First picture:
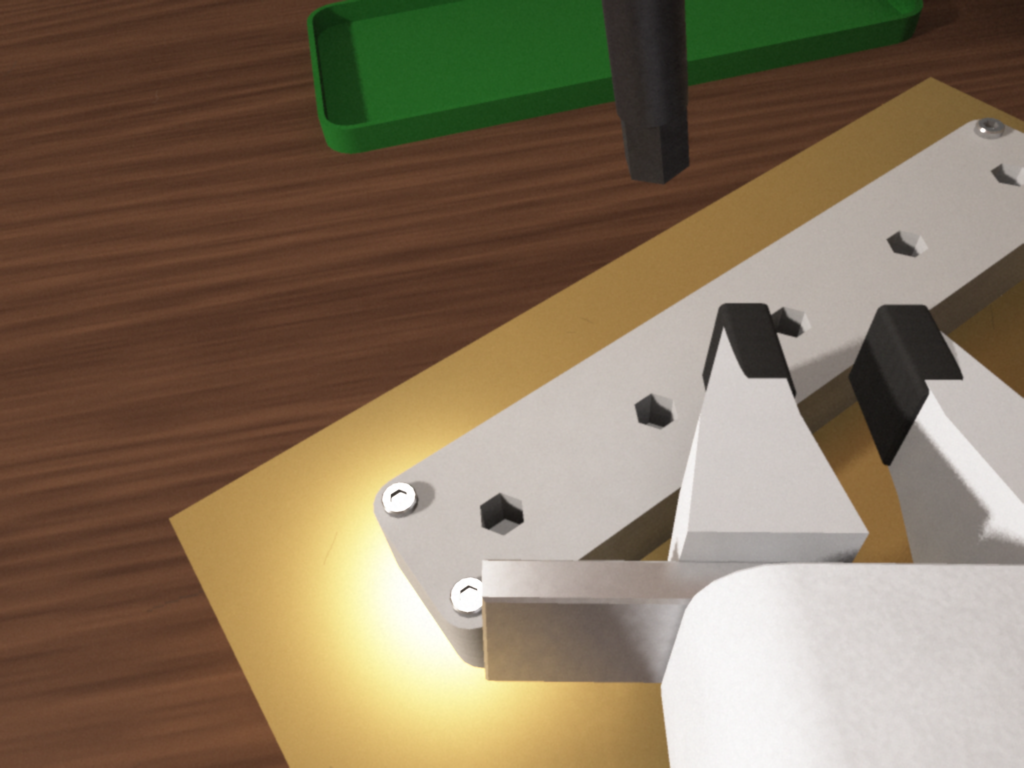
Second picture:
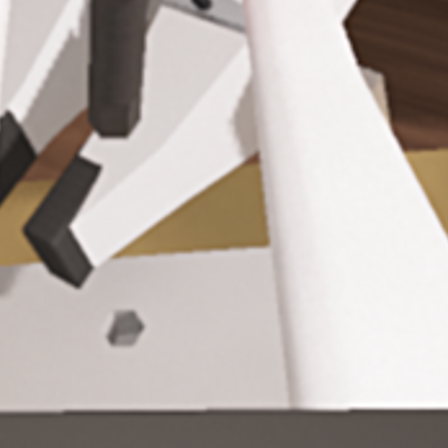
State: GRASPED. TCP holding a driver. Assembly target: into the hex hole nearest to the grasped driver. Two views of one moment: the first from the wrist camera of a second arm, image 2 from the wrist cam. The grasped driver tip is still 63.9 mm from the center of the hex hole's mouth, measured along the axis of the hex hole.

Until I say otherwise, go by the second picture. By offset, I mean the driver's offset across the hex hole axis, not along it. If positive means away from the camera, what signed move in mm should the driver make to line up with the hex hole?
-0.8 mm
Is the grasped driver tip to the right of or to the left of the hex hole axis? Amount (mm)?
Right, 7.1 mm
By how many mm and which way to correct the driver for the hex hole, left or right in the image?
7.1 mm left
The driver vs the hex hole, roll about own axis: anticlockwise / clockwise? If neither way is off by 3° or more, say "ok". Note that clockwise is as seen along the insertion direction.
ok
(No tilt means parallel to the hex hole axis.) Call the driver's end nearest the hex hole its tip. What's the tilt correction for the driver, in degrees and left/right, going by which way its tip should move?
9° right
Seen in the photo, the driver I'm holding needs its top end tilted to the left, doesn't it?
Yes
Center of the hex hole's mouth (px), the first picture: (656, 411)
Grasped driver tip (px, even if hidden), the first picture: (657, 164)
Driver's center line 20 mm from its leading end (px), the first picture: (645, 29)
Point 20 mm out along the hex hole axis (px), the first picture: (662, 345)
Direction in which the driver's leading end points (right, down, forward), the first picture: [0.21, 0.52, 0.83]
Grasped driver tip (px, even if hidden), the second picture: (113, 122)
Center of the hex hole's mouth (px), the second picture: (123, 328)
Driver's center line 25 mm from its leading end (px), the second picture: (118, 17)
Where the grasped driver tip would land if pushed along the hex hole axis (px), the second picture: (156, 315)
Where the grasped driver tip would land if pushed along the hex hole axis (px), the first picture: (637, 436)
